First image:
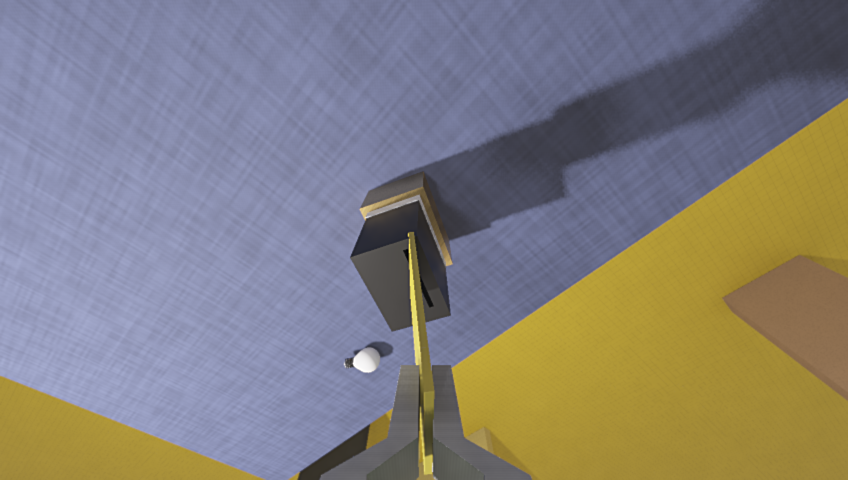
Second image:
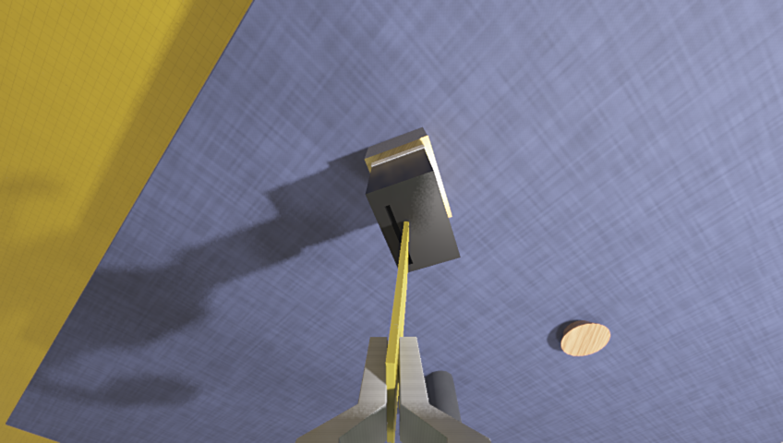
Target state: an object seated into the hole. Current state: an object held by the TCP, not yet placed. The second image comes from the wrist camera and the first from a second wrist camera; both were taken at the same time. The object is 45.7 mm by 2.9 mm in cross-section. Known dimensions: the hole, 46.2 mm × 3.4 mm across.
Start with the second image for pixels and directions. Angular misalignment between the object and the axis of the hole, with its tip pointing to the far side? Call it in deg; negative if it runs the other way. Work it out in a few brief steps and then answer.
Tip at [405, 252]
50 mm back along its center line: [400, 307]
If it were straight, that would be at [409, 308]
The difference has a component of 1.2 px to the near side
At about 1.5 px/mm, that's 1.2 / 1.5 = 0.8 mm
Its tail end leans asin(0.8 / 50) = 1° that way, so its tip points to the far side
So: 1
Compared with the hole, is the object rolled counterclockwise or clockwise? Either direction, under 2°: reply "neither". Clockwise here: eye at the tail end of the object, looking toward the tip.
Clockwise
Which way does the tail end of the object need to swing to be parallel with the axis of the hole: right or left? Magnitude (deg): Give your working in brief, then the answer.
Tip at [405, 252]
50 mm back along its center line: [400, 307]
If it were straight, that would be at [409, 308]
The difference has a component of 9.1 px left
At about 2.01 px/mm, that's 9.1 / 2.01 = 4.5 mm
Its tail end leans asin(4.5 / 50) = 5° that way, so its tip points right
So: Right, 5°
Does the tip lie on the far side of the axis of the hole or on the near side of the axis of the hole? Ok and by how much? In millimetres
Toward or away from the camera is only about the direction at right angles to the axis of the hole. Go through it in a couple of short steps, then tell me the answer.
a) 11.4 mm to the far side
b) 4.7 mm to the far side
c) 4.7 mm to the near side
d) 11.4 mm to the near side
The second image: tip at [405, 252], hole at [399, 236]
The first image: tip at [412, 266], hole at [419, 279]
Let g be the gap along the axis, d the offset away from the second image's camera, and s the offset to the right in the second image
s ≈ 3.5 mm
In the second image it looks 10.6 mm out along the axis: 0.51 g + 0.86 d - 0.02 s = 10.6
In the first image it looks -8.0 mm out along the axis: 0.58 g - 0.81 d + 0.08 s = -8.0
Solving: g = 1.7 mm, d = 11.4 mm
So: a
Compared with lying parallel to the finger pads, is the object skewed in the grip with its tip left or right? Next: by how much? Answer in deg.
Right, 5°
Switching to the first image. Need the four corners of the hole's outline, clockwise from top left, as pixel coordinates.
[402, 250], [408, 248], [434, 306], [429, 307]
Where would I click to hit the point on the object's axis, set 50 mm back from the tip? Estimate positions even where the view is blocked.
[418, 326]
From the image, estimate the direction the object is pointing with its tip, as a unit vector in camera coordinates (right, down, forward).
[-0.09, -0.48, 0.87]
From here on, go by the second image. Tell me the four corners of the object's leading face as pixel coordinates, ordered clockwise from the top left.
[404, 221], [408, 221], [407, 280], [403, 280]
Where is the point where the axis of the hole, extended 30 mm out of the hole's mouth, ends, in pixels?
[400, 264]
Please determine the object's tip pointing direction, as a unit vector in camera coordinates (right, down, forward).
[0.09, -0.45, 0.89]
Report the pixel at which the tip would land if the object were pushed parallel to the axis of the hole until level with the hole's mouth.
[405, 251]
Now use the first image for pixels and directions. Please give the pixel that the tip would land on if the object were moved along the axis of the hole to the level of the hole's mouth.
[412, 264]
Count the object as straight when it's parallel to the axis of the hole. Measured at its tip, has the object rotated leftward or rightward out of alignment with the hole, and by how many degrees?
Leftward, 5°
